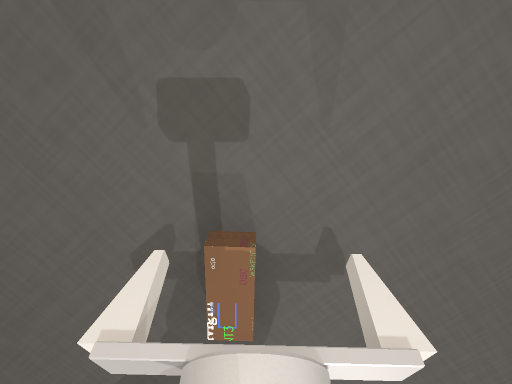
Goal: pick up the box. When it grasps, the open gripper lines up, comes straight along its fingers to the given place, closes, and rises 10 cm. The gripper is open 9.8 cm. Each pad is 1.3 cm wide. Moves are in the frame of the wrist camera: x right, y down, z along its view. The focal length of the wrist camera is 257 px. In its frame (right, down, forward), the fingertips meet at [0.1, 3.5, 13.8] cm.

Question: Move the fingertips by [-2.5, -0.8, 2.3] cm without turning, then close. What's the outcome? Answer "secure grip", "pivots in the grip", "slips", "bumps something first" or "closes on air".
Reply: secure grip
